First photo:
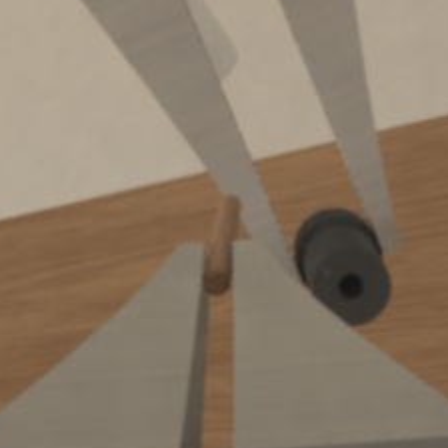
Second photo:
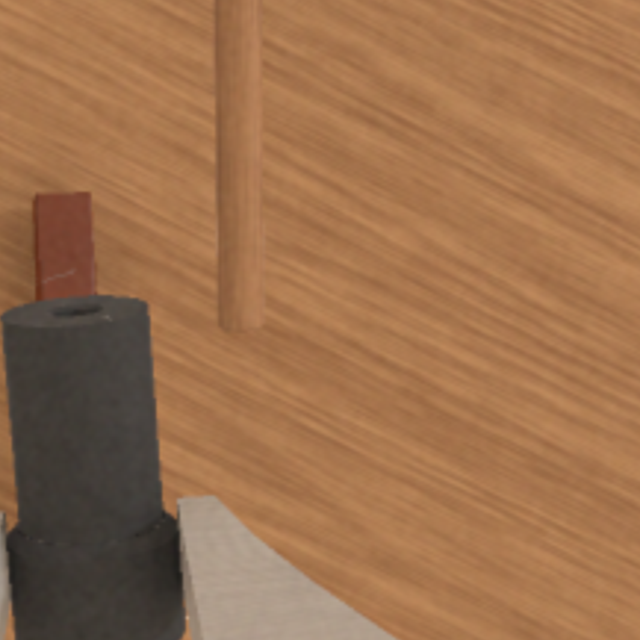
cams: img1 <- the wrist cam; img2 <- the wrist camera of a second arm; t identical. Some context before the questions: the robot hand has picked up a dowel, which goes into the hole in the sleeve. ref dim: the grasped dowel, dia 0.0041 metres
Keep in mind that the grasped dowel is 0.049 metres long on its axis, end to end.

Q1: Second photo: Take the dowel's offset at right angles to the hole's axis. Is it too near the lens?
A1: Yes
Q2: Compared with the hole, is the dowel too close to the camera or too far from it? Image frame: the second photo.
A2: Too close
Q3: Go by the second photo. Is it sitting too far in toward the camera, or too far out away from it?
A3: Too far in toward the camera
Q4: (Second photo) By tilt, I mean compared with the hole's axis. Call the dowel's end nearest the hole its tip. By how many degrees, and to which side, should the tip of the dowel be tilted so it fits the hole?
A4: 3° to the right
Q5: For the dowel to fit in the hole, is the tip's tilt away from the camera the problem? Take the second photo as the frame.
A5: No
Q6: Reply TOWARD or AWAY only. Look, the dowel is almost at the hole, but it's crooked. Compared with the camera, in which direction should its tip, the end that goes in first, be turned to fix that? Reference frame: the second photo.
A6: AWAY
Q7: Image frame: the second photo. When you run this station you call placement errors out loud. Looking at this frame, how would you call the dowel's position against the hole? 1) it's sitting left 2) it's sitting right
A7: 2
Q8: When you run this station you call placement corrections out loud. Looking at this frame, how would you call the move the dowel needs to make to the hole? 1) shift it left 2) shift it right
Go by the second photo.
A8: 1
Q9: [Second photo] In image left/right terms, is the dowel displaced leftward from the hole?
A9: No
